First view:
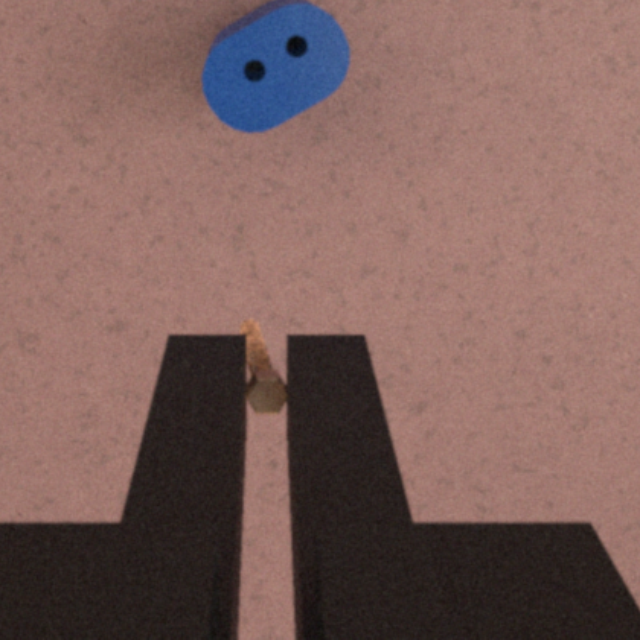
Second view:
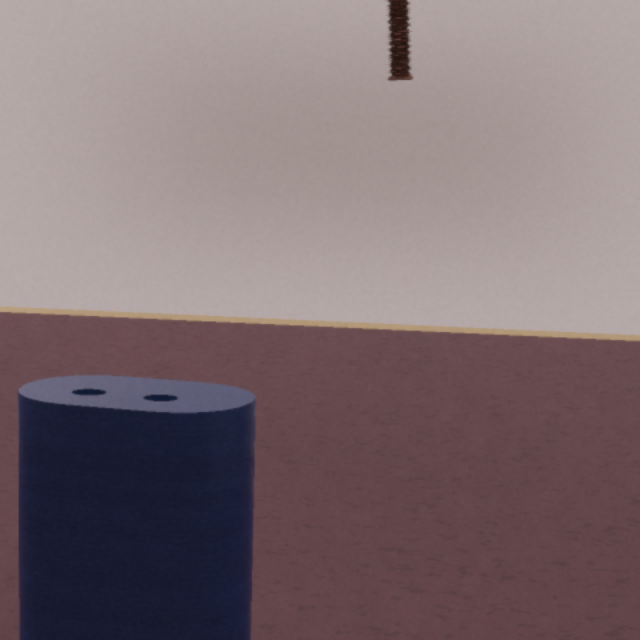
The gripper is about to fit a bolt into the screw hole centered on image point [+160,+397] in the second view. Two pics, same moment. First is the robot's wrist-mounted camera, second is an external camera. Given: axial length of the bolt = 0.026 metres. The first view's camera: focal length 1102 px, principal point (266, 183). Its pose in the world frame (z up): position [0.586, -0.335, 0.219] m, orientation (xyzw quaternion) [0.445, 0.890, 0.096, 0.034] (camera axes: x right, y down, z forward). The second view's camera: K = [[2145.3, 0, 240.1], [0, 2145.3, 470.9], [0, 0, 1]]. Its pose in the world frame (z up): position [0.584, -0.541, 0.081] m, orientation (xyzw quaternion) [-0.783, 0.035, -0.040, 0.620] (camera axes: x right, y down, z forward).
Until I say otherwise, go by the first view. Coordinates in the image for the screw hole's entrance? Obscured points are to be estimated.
(254, 70)
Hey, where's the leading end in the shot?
(249, 328)
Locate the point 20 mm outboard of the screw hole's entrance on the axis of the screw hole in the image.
(256, 84)
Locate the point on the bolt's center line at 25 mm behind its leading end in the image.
(267, 394)
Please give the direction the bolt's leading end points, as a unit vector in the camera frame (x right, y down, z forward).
[-0.10, -0.19, 0.98]
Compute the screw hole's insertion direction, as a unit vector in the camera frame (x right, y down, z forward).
[-0.03, -0.20, 0.98]
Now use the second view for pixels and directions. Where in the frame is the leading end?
(400, 80)
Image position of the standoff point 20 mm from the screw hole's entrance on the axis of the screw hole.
(162, 206)
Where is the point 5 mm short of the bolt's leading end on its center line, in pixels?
(399, 34)
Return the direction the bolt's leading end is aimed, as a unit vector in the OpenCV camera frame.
[0.04, 0.98, 0.18]
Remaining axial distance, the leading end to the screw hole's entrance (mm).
32 mm
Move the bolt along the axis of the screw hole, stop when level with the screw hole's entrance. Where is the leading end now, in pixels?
(390, 364)
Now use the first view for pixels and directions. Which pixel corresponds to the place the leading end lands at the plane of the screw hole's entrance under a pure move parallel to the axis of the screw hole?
(247, 267)
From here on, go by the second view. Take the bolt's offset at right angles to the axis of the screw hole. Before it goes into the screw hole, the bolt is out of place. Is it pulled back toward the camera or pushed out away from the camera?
Pushed out
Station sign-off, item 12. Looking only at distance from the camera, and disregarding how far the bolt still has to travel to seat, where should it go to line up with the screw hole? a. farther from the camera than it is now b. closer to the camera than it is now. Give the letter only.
b
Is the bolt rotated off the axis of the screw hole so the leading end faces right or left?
Right
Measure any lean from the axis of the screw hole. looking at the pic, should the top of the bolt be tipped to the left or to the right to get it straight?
right
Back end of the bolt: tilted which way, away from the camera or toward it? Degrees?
Away from the camera, 2.5°
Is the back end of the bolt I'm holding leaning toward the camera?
No.
